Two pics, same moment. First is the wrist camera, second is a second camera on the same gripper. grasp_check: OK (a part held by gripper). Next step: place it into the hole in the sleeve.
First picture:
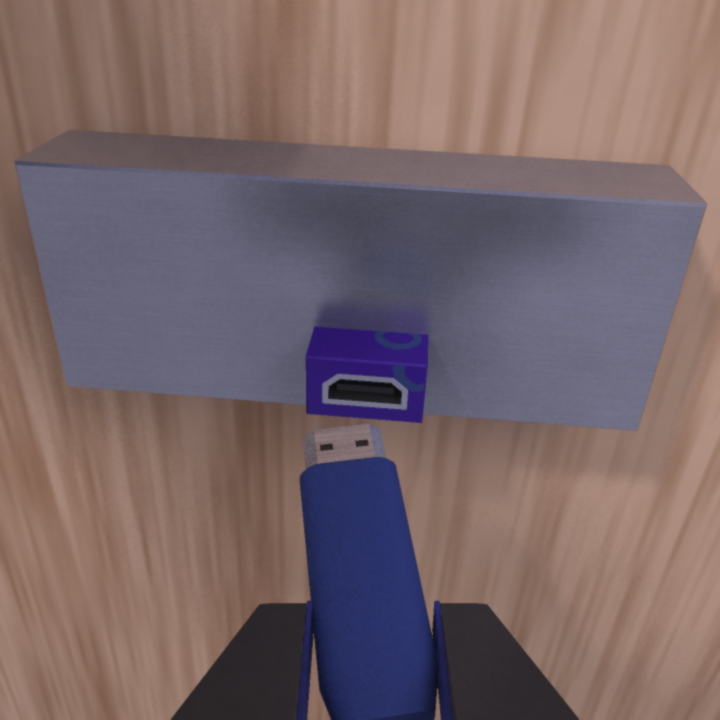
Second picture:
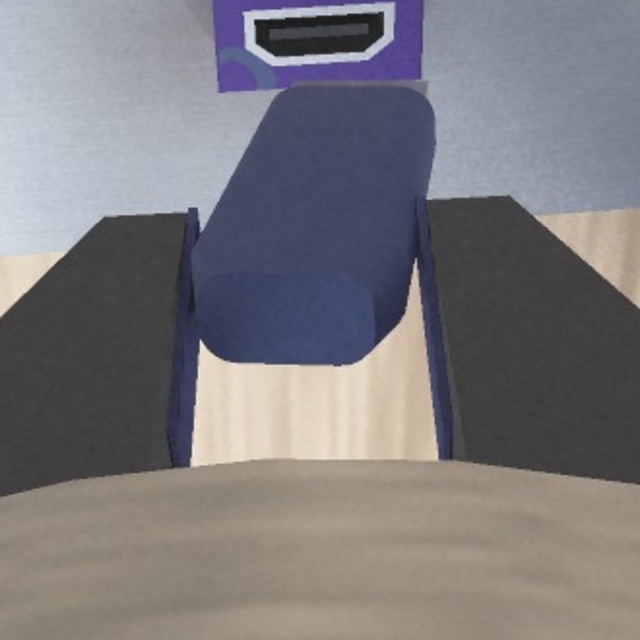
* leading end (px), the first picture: (341, 433)
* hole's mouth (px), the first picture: (365, 391)
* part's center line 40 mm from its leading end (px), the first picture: (376, 659)
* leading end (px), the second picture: (362, 100)
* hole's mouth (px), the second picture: (319, 35)
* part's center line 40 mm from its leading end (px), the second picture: (303, 267)
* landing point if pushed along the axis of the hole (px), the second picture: (347, 33)
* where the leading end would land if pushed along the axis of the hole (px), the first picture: (349, 389)
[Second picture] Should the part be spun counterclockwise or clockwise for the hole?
Clockwise
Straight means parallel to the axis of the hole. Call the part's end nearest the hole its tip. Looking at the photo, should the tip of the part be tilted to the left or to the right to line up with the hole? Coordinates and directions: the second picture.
To the left.
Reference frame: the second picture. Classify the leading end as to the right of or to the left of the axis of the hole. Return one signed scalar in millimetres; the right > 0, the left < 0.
3
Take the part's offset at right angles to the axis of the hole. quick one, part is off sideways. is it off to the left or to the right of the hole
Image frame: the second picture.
to the right
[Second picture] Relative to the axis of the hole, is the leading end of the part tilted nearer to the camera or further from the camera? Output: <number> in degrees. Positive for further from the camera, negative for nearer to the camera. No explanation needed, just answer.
15.9
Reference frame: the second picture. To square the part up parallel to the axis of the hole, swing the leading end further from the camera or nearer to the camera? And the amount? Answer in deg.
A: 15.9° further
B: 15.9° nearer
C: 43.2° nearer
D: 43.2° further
B
